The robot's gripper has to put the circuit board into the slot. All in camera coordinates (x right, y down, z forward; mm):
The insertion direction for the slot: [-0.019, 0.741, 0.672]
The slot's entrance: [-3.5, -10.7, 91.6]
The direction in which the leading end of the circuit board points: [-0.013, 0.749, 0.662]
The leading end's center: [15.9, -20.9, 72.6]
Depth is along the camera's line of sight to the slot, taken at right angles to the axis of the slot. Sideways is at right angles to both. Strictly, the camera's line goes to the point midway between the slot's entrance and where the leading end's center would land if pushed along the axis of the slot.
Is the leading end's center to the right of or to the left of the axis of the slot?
Right

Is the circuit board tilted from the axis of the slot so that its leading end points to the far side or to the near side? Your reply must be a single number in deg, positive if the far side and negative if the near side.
-1

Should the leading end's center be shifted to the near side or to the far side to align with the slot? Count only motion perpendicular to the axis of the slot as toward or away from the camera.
Far side
